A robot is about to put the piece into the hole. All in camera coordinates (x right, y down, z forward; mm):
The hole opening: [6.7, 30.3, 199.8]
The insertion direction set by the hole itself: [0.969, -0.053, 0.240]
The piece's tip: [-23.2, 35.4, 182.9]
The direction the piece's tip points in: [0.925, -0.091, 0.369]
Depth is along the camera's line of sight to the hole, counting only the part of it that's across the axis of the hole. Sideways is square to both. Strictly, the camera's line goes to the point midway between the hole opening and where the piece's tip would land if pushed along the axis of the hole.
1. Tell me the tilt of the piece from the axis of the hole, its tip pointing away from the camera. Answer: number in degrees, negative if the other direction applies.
7

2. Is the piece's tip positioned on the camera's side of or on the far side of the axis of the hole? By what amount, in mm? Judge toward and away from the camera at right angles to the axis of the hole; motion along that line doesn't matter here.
8 mm to the camera's side

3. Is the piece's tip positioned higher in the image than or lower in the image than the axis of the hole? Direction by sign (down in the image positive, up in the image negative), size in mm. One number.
5

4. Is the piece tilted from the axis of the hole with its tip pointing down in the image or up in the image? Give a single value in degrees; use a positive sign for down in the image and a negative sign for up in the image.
-4
